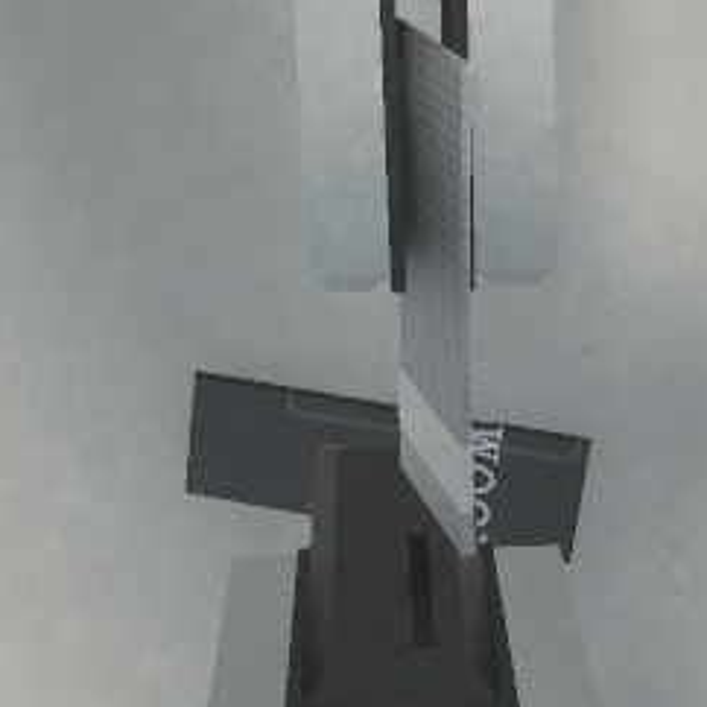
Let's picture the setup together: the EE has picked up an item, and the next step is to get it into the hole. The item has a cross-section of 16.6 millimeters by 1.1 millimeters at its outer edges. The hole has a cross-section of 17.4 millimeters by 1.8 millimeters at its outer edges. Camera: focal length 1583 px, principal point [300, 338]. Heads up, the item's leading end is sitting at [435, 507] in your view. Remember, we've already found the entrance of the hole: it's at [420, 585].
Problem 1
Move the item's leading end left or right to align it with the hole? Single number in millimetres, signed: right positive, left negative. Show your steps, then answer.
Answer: Tip at [435, 507], hole at [420, 585]
Gap along the axis ≈ 8.7 mm
Pushed straight in, it lands at [437, 592]
Its miss has a component of 16.6 px right
Scale that way ≈ 11.31 px/mm
Offset = 16.6 / 11.31 = 1.5 mm
Answer: -1.5

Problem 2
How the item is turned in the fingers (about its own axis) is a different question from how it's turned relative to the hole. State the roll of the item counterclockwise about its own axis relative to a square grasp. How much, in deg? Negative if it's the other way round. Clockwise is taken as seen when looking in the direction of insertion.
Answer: +16

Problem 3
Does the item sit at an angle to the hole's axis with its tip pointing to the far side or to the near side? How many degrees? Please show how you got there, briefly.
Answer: Tip at [435, 507]
30 mm back along its center line: [430, 173]
If it were straight, that would be at [426, 177]
The difference has a component of 3.9 px to the far side
At about 4.26 px/mm, that's 3.9 / 4.26 = 0.9 mm
Its tail end leans asin(0.9 / 30) = 2° that way, so its tip points to the near side
Answer: Near side, 2°

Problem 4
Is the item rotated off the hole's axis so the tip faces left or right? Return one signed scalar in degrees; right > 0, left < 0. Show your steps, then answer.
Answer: Tip at [435, 507]
30 mm back along its center line: [430, 173]
If it were straight, that would be at [426, 177]
The difference has a component of 4.9 px right
At about 12.83 px/mm, that's 4.9 / 12.83 = 0.4 mm
Its tail end leans asin(0.4 / 30) = 1° that way, so its tip points left
Answer: -1

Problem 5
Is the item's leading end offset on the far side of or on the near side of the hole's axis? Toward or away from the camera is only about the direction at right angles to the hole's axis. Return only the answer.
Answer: Near side

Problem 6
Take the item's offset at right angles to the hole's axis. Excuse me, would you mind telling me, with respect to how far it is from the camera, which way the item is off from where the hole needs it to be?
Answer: Too near the camera

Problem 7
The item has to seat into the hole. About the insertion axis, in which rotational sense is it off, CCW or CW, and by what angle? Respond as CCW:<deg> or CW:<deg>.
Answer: CCW:16

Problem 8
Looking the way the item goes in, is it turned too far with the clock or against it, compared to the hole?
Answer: Against it
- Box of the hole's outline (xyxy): [407, 532, 435, 644]
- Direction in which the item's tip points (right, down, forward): [0.05, 0.92, 0.40]
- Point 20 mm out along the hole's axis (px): [414, 385]
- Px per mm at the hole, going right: 11.3
